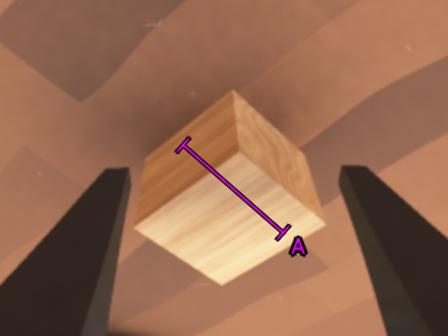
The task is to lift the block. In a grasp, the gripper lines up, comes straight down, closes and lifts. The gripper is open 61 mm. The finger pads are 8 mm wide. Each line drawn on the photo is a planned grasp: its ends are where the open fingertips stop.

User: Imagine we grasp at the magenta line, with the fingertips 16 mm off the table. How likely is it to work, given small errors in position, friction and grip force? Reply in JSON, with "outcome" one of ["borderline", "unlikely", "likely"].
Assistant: {"outcome": "likely"}
